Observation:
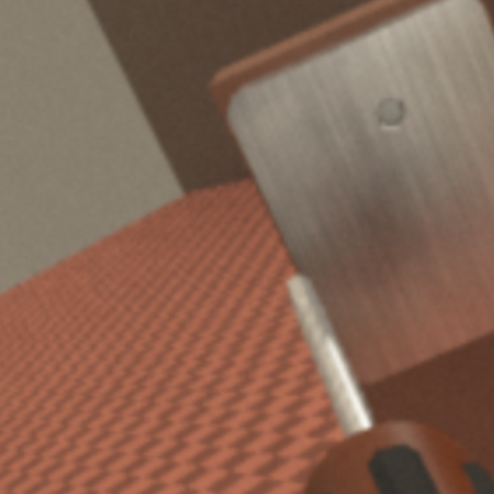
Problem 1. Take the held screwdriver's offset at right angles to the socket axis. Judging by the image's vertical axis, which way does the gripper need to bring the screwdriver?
Up
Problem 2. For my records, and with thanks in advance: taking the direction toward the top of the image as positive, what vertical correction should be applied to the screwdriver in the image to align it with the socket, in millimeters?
+24.1 mm
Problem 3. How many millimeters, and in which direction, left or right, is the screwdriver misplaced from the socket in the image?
16.3 mm, left
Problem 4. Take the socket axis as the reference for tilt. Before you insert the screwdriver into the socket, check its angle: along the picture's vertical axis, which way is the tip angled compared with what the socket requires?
Up
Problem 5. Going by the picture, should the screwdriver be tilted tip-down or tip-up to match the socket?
tip-down
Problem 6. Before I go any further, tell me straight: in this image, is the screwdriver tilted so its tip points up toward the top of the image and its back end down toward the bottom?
Yes
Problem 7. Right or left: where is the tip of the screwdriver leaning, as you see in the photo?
left
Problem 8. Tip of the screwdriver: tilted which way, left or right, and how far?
9° to the left
